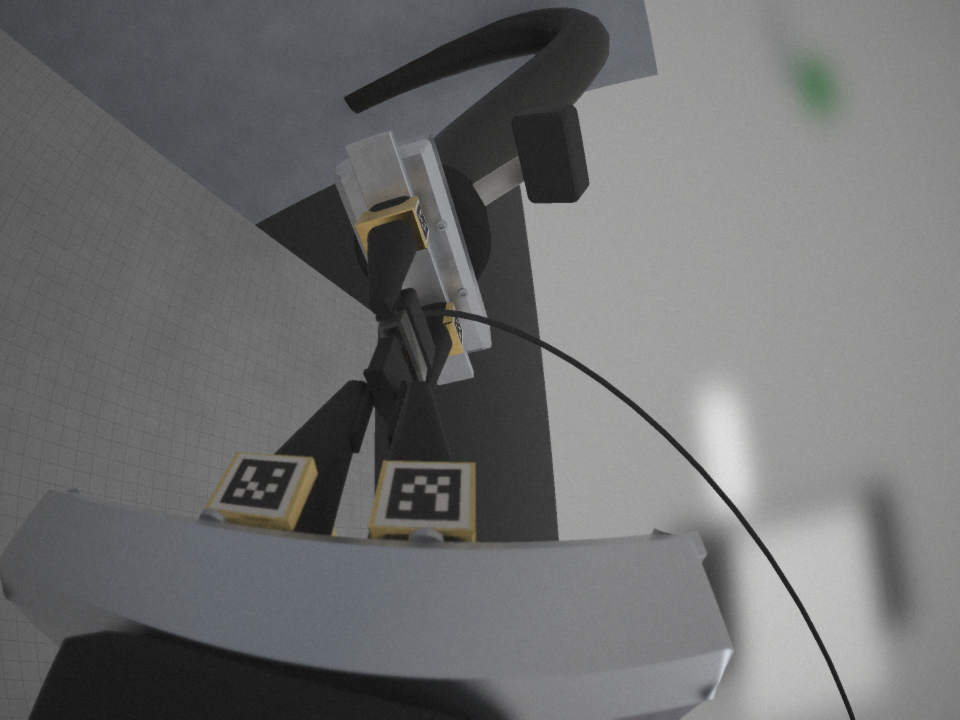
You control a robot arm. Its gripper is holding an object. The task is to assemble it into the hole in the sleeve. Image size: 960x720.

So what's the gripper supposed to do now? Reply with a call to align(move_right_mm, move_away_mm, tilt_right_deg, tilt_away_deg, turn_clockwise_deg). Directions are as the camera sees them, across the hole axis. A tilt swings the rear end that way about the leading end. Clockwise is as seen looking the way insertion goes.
align(0.0, -0.1, 0, 0, 0)

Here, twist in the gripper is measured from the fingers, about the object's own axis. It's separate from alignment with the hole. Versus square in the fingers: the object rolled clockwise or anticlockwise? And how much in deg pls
15° anticlockwise

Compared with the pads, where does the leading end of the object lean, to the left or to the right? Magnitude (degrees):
0°

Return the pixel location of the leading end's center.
[399, 365]

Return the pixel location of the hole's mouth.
[401, 357]

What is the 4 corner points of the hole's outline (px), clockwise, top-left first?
[382, 330], [398, 326], [419, 382], [404, 385]

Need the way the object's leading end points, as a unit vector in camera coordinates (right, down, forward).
[-0.01, -0.50, 0.87]

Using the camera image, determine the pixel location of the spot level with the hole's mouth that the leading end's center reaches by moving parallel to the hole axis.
[401, 357]

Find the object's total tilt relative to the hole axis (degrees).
0
